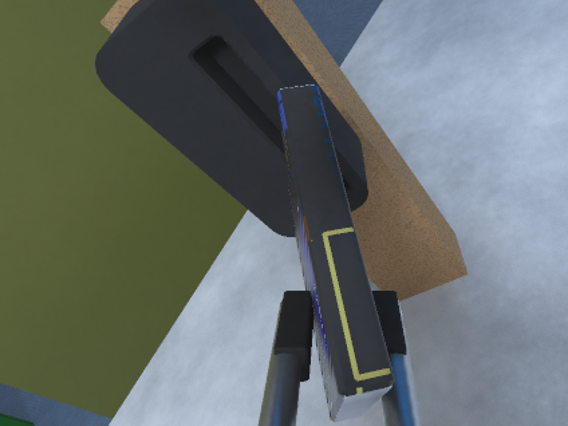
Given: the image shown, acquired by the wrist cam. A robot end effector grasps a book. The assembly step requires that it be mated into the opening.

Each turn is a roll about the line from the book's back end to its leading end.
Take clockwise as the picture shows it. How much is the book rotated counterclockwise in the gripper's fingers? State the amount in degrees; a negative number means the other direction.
-2
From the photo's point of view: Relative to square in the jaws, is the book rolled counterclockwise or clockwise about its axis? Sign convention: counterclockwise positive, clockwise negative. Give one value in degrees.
-2
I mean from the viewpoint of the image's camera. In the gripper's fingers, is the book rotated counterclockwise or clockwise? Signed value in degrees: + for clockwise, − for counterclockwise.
2
